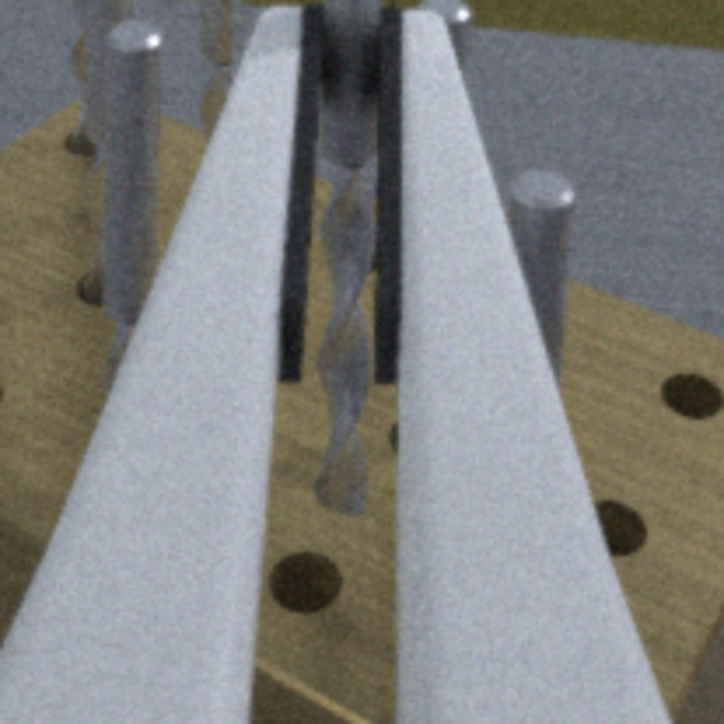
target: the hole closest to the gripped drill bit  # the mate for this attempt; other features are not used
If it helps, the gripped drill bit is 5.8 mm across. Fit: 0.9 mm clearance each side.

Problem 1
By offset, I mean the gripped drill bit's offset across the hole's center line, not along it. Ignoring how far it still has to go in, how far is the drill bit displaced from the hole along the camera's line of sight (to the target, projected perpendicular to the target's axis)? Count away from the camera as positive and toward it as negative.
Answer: +2.8 mm

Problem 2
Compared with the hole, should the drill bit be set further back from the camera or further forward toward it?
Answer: Further forward

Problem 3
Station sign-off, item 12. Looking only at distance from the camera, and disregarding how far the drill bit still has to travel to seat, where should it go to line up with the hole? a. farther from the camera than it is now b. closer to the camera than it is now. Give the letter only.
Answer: b

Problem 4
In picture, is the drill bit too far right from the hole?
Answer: Yes

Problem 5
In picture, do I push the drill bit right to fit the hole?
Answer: No
